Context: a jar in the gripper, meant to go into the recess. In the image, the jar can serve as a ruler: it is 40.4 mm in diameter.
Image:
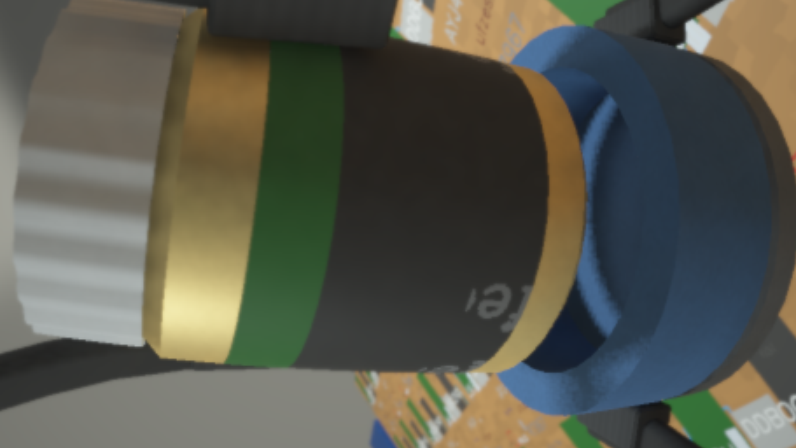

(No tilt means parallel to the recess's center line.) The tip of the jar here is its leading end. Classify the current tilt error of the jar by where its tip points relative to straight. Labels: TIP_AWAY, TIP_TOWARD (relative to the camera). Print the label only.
TIP_AWAY
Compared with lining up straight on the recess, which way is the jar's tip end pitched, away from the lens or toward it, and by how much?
Away from the lens, 2°
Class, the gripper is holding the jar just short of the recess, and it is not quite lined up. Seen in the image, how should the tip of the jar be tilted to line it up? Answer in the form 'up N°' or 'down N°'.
up 4°
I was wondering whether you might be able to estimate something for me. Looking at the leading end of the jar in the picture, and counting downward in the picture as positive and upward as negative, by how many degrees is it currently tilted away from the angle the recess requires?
+4°
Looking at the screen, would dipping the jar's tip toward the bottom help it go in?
No
